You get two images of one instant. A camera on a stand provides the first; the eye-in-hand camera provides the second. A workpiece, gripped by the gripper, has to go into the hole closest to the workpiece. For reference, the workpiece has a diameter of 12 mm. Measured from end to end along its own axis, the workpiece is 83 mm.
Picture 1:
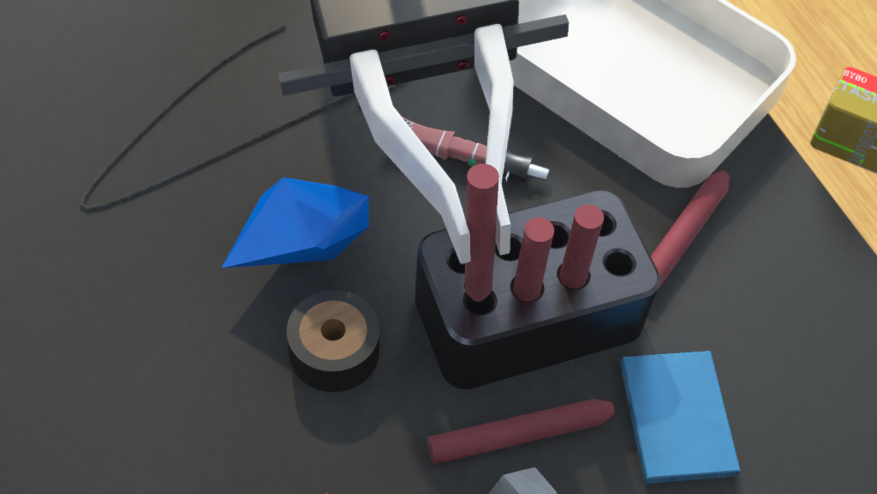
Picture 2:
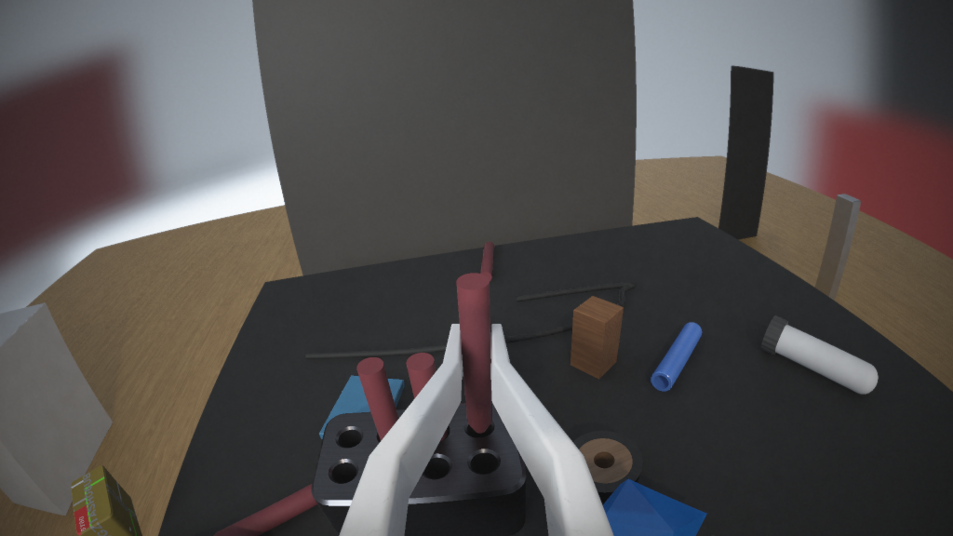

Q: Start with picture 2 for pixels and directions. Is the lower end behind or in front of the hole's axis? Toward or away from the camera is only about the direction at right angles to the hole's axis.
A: In front
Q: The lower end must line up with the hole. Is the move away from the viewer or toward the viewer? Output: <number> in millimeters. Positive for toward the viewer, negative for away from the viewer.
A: -2
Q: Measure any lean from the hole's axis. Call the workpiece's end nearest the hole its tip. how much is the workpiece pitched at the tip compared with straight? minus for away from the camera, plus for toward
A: -2.6°
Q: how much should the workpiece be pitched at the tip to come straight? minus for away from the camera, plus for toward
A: +2.6°
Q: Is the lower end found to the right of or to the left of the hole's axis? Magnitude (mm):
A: 0 mm
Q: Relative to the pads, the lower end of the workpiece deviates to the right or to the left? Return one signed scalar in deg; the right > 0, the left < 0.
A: 2.1
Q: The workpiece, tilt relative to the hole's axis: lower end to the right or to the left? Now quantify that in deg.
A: Left, 2.1°
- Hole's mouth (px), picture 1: (480, 300)
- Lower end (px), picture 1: (477, 295)
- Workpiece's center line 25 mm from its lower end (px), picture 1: (479, 263)
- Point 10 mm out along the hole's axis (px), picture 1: (481, 288)
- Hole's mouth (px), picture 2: (479, 426)
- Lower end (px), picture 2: (480, 428)
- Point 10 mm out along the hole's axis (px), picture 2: (477, 413)
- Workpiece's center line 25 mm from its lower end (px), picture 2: (478, 393)
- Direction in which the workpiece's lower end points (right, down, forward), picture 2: [0.04, 0.87, 0.48]
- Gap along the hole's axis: 1 mm
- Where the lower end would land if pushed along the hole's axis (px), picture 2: (480, 429)
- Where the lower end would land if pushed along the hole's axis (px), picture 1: (477, 296)
